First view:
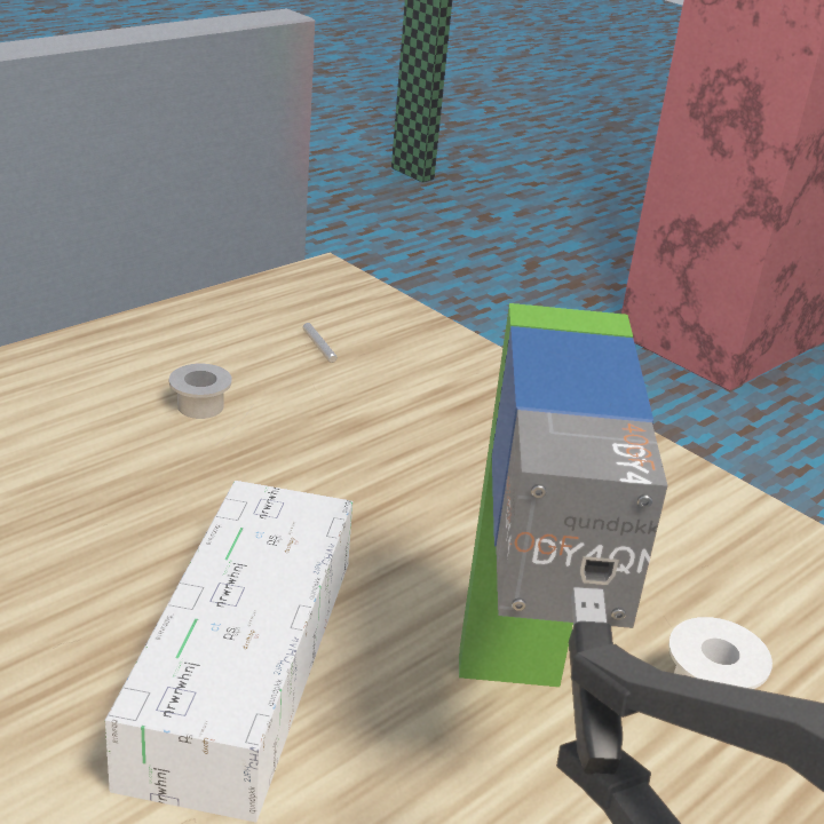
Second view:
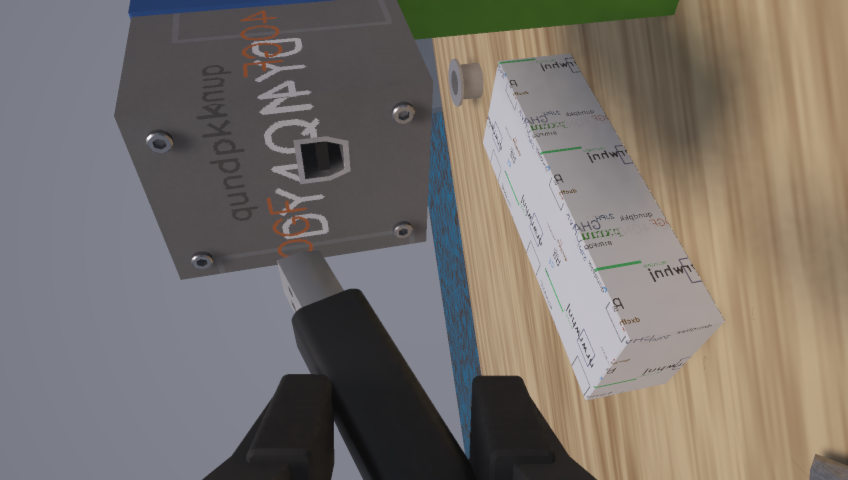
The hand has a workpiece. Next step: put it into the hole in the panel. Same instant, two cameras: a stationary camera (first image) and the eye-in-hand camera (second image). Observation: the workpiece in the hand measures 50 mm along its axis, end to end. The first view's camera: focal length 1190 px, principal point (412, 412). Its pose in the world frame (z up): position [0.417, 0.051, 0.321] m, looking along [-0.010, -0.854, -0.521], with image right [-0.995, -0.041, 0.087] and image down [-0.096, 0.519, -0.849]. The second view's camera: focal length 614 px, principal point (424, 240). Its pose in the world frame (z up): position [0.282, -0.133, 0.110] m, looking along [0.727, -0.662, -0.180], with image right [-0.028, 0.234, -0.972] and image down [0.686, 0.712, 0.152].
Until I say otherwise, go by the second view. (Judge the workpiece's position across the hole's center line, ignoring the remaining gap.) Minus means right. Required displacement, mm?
-7.0 mm
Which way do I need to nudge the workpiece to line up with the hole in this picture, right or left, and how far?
Right, 7.0 mm
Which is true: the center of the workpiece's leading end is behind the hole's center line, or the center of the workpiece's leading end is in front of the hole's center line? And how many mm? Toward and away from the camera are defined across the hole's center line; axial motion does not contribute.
6.3 mm behind
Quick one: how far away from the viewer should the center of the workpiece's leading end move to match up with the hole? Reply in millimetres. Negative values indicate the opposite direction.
-6.3
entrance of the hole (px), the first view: (598, 570)
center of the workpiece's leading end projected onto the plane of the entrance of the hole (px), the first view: (580, 550)
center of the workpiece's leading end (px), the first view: (586, 595)
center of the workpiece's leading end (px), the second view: (300, 268)
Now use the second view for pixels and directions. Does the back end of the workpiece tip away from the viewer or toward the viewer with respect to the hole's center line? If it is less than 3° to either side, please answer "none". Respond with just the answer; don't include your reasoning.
none
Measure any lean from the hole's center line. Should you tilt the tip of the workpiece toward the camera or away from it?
toward
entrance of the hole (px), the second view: (323, 159)
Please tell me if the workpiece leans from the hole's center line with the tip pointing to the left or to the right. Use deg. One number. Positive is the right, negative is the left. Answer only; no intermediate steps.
-16
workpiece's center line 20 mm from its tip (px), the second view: (349, 354)
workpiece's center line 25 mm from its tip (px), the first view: (593, 675)
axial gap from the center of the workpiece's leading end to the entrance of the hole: 20.1 mm
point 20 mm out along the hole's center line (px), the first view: (604, 616)
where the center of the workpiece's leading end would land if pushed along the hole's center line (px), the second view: (290, 190)
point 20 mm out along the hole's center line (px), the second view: (338, 235)
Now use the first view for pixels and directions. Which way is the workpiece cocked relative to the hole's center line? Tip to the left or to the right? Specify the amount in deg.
2° right
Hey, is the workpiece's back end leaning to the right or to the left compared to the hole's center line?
left
